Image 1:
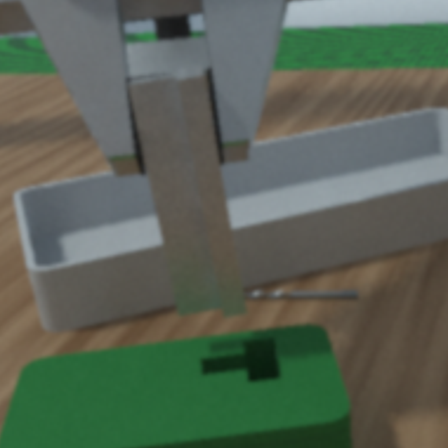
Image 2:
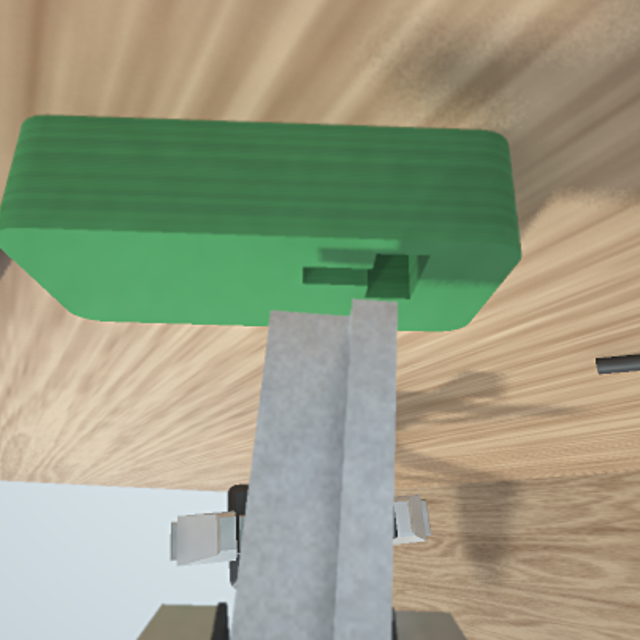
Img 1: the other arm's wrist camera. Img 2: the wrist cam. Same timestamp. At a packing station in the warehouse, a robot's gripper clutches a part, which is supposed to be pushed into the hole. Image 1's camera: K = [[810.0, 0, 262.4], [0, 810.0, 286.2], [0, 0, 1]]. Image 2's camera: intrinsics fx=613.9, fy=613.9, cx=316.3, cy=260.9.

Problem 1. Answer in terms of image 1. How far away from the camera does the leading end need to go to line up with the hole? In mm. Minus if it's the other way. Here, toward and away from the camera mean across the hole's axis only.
-11.2
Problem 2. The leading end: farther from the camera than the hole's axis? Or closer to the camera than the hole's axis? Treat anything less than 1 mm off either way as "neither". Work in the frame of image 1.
Farther
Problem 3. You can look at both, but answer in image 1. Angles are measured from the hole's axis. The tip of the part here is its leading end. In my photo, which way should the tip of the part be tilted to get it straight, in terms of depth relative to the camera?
Away from the camera
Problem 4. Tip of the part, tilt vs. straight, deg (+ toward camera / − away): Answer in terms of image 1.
4°
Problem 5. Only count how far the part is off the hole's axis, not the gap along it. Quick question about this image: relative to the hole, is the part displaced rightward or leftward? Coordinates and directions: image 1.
It's displaced leftward.
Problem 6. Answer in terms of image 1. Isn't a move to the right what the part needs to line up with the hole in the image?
Yes
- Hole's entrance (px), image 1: (239, 361)
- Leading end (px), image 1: (211, 306)
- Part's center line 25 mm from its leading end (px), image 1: (194, 221)
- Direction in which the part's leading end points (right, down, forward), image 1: [0.16, 0.91, 0.39]
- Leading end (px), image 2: (330, 322)
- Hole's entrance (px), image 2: (361, 277)
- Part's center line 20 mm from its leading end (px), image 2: (321, 453)
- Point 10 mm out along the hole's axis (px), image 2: (361, 330)
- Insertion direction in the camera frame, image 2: [0.03, -0.92, 0.40]
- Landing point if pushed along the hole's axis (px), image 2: (332, 250)
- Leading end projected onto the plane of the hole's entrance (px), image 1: (217, 343)
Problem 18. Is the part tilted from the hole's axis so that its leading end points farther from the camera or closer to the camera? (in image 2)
Farther
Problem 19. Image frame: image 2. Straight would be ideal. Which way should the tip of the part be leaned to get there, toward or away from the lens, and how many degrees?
Toward the lens, 5°
